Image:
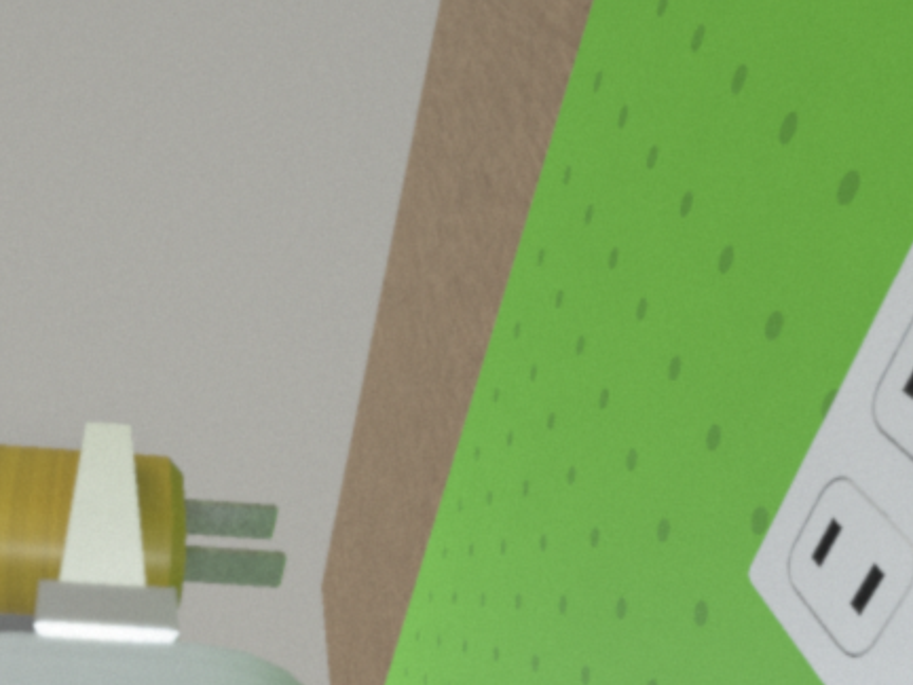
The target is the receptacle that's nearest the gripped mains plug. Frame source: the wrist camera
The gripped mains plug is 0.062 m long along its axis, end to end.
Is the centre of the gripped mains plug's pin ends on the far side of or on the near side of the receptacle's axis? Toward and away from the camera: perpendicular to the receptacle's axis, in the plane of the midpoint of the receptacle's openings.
far side
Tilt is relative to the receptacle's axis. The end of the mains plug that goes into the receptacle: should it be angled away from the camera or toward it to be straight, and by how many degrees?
Toward the camera, 5°
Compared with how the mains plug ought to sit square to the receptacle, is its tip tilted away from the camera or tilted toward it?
Away from the camera
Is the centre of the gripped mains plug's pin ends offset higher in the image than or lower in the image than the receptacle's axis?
lower
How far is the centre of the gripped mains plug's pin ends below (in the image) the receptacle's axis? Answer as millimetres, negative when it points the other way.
+1
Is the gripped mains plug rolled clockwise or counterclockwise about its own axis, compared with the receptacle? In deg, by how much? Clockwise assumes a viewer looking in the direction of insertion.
clockwise, 3°
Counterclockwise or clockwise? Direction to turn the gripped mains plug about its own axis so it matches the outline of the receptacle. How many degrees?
counterclockwise, 3°
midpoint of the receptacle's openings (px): (846, 565)
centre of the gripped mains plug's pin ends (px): (278, 545)
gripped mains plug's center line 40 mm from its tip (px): (36, 529)
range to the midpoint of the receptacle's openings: 19.0 cm
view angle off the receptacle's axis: 57°
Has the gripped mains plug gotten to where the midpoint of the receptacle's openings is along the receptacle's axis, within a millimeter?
no
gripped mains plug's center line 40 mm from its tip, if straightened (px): (38, 533)
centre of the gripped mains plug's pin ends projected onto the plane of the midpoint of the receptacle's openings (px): (835, 573)
